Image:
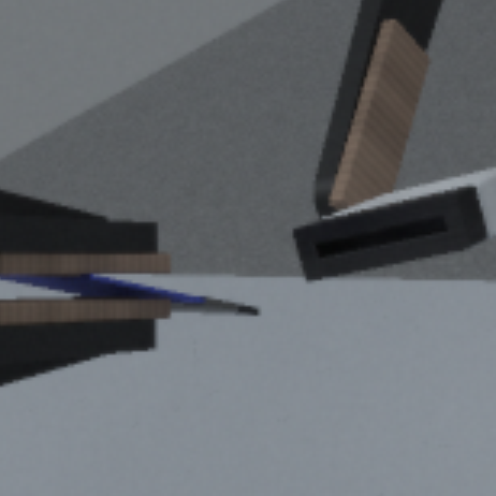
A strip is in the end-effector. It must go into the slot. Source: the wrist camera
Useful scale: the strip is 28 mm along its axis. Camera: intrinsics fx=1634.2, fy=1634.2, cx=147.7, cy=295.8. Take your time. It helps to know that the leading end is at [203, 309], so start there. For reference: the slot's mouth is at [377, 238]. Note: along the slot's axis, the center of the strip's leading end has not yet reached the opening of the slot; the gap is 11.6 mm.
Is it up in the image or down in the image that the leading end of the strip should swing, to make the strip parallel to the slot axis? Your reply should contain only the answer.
Up

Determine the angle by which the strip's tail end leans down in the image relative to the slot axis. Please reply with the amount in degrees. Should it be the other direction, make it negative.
-22

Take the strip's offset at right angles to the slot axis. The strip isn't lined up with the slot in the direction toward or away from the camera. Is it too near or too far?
Too far

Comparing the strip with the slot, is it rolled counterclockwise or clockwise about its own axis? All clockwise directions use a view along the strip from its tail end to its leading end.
Clockwise

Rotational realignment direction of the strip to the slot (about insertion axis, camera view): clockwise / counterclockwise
counterclockwise
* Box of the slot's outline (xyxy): [313, 217, 445, 259]
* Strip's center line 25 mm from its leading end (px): [55, 279]
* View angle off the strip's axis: 40°
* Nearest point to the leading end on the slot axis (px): [327, 260]
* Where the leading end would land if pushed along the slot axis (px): [256, 287]
